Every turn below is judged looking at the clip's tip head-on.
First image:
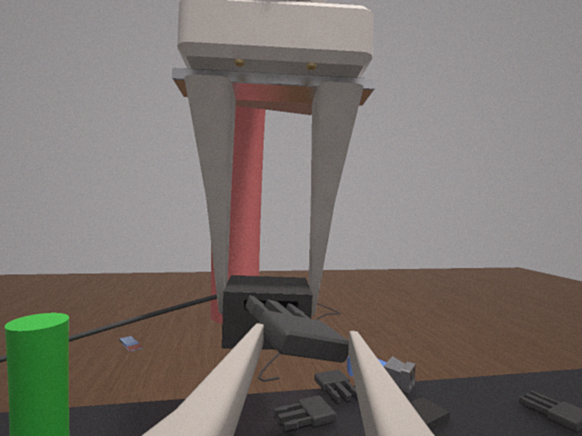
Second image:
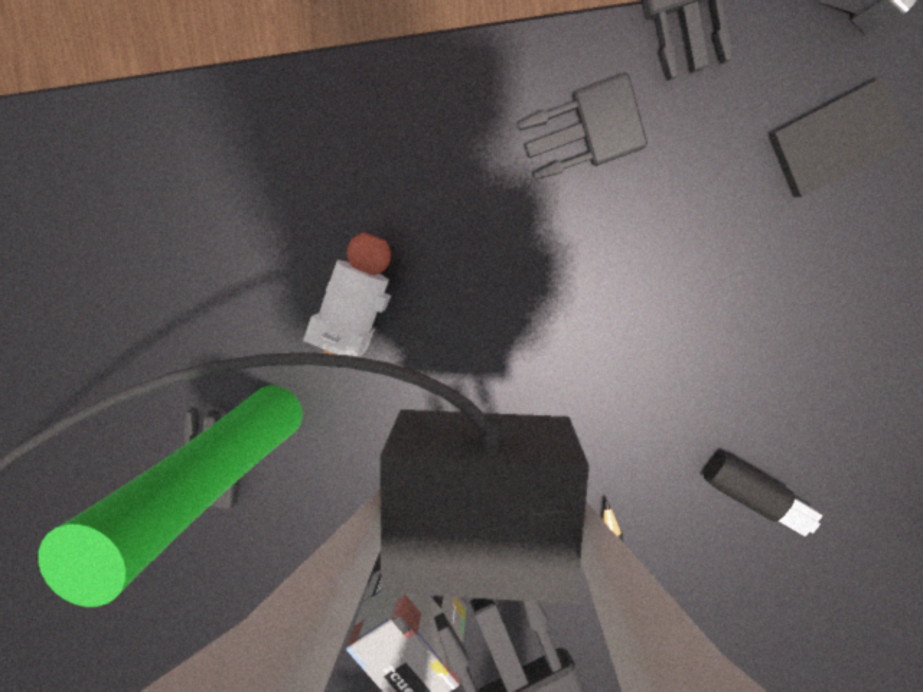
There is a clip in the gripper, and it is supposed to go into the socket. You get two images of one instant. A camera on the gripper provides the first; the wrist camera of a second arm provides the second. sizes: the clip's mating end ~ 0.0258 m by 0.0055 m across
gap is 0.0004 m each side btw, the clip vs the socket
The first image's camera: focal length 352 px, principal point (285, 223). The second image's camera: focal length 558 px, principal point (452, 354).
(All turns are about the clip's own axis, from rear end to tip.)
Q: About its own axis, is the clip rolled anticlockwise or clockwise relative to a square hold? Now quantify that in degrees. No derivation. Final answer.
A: 16.7° anticlockwise

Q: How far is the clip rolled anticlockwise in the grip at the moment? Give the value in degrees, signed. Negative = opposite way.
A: 16.7
